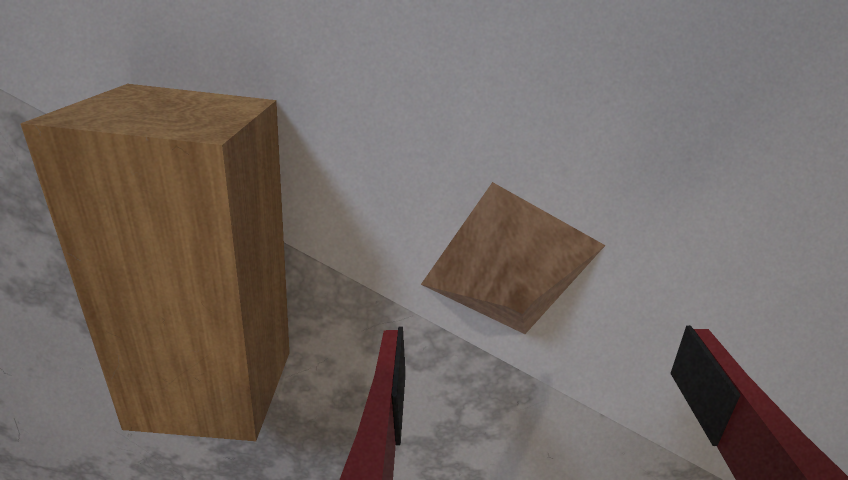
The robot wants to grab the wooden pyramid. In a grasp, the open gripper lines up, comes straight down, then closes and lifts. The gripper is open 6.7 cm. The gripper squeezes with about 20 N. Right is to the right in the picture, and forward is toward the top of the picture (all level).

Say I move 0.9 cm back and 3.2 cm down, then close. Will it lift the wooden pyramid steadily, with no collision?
No.

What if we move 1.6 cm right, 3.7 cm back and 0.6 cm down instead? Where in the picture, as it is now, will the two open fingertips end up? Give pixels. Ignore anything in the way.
(462, 431) and (689, 431)

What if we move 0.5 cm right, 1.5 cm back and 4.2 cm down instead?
(427, 297) and (625, 296)
